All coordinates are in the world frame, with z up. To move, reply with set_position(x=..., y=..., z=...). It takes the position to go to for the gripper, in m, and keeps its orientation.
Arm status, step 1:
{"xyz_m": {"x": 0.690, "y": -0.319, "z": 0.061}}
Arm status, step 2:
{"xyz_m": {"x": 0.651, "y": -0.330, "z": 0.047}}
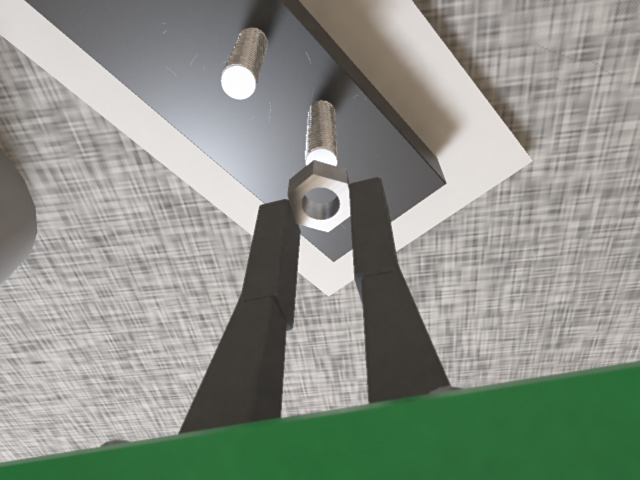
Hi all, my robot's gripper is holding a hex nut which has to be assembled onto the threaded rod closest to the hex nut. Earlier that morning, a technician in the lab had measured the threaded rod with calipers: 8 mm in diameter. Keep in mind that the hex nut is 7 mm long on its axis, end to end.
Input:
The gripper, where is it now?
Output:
{"x": 0.651, "y": -0.330, "z": 0.047}
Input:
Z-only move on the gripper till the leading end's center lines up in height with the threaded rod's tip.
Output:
set_position(x=0.651, y=-0.330, z=0.035)
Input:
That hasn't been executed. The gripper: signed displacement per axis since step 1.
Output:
{"x": -0.039, "y": -0.011, "z": -0.014}
